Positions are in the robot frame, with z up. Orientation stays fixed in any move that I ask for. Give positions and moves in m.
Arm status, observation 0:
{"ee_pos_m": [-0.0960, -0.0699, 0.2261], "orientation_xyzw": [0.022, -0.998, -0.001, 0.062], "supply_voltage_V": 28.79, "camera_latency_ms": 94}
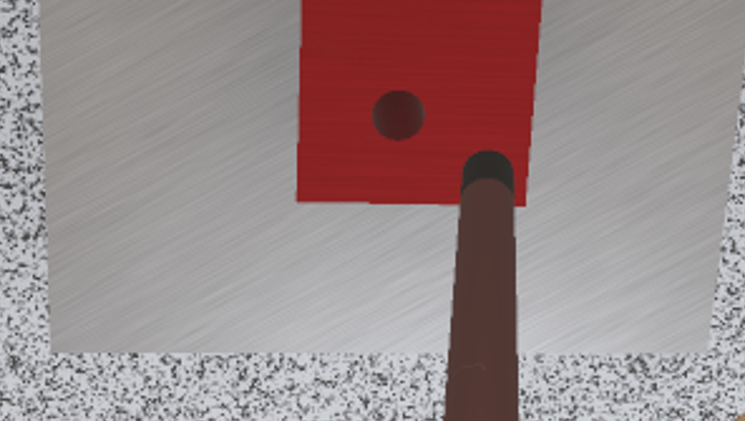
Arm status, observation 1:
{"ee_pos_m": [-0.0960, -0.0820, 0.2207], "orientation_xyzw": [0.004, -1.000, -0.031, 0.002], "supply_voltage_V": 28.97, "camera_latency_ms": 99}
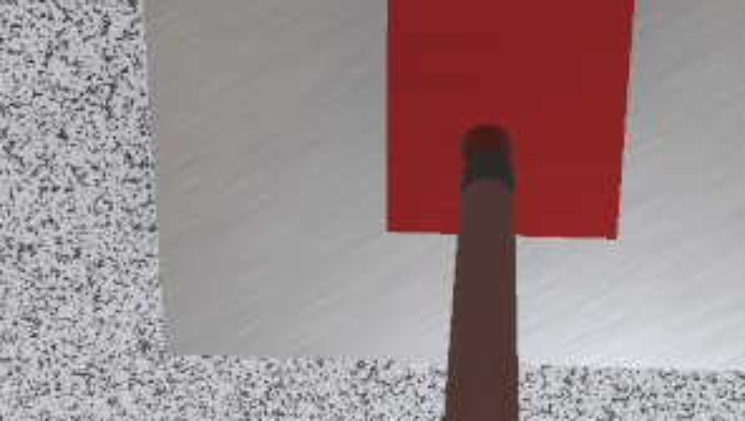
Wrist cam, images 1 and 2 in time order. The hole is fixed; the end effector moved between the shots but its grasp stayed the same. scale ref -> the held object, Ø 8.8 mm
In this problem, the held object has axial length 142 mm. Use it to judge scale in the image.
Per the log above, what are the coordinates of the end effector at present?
[-0.0960, -0.0820, 0.2207]
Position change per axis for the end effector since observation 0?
[0.0000, -0.0121, -0.0054]
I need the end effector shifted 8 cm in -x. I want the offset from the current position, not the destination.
[-0.0800, 0.0000, 0.0000]
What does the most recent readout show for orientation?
[0.004, -1.000, -0.031, 0.002]
